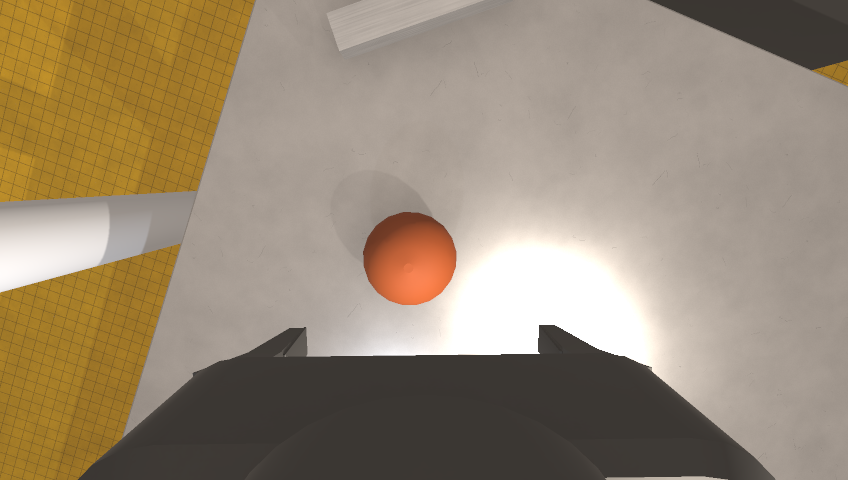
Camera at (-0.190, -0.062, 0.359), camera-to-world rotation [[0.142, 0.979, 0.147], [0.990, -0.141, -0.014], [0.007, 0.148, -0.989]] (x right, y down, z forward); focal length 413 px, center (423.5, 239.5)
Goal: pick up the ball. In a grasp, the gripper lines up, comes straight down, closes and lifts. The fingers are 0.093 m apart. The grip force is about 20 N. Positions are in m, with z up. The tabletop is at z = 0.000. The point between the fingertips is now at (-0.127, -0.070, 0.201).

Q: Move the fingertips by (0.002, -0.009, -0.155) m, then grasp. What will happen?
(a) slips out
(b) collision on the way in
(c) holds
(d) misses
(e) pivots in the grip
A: c

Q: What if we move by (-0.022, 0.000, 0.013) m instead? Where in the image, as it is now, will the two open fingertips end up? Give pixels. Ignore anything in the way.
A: (286, 296) and (541, 293)

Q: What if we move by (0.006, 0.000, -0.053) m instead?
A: (336, 311) and (511, 309)
